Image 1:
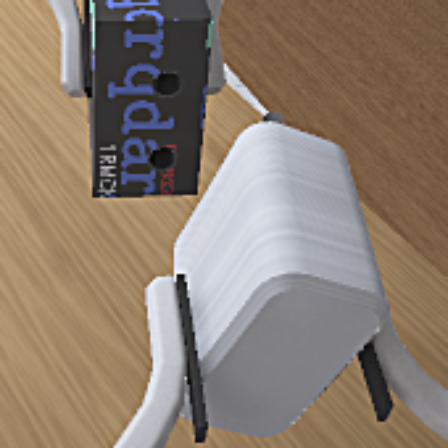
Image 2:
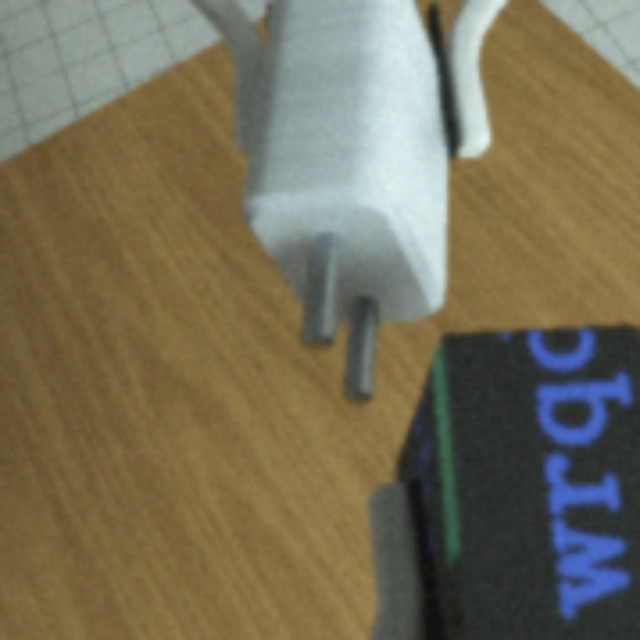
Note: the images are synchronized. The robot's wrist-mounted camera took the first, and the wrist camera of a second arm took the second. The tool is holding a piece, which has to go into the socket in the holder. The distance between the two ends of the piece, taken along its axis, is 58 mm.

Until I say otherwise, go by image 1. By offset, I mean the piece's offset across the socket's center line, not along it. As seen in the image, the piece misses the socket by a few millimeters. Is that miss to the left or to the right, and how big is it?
To the right, 15.7 mm
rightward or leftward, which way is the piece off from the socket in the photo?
rightward
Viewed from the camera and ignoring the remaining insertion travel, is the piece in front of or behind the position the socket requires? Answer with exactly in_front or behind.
behind
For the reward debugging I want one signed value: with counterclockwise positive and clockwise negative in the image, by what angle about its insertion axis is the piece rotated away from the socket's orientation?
-20.6°
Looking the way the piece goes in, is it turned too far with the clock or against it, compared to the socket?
With it
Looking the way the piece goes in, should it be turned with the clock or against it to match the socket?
Against it
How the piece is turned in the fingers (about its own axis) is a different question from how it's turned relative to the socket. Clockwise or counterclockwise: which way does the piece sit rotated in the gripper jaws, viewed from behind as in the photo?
Clockwise
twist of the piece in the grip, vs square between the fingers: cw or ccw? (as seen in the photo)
cw
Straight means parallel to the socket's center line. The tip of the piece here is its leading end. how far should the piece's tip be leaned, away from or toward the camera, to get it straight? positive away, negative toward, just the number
-2.6°
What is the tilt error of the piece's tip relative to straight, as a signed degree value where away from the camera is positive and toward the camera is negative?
+2.6°
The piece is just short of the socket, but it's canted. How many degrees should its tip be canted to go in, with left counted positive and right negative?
+6.4°
